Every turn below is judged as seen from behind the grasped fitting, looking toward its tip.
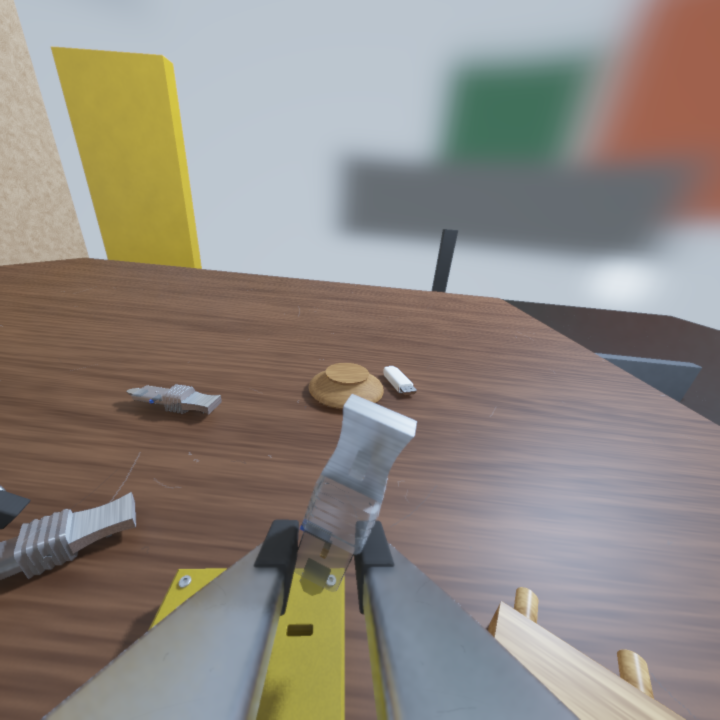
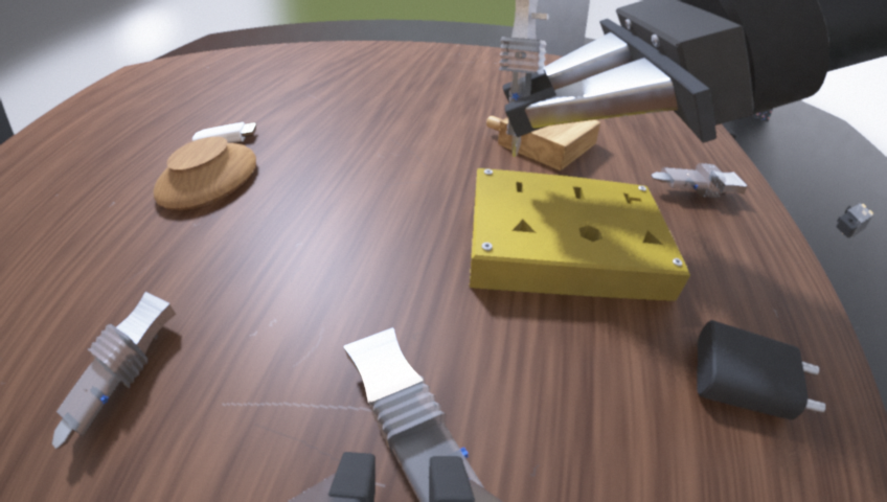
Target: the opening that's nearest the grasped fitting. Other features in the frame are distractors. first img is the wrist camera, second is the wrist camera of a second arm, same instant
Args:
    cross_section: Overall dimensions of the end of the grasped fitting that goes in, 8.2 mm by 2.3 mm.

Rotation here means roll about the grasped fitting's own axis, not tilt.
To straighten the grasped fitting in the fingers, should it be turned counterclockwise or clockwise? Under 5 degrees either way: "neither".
counterclockwise
